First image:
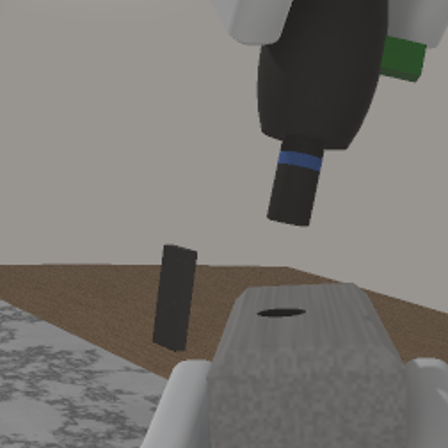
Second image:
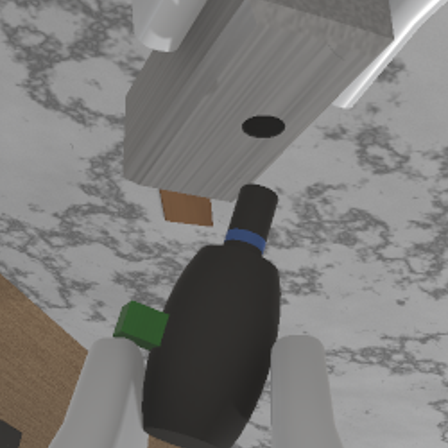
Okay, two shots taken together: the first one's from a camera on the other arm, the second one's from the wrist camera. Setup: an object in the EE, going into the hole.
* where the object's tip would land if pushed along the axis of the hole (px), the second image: [257, 122]
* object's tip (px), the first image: [287, 222]
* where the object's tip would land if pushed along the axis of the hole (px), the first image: [291, 313]
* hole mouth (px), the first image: [281, 312]
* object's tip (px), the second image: [259, 193]
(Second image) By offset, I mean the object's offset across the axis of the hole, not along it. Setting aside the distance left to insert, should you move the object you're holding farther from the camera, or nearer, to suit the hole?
Farther
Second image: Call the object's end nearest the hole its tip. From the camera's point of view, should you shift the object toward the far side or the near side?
The far side
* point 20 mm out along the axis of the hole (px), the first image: [272, 131]
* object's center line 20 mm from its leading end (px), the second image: [212, 348]
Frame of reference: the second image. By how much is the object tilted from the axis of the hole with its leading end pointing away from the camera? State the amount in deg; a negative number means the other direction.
-1
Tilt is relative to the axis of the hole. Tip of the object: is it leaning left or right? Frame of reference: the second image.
Right.
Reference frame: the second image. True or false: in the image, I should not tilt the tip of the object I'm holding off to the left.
False
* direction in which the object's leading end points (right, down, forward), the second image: [0.30, -0.93, 0.19]
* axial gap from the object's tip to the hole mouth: 10.0 mm
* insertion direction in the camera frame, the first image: [0.05, 0.96, 0.26]
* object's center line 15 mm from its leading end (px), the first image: [314, 90]
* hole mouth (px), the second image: [263, 127]
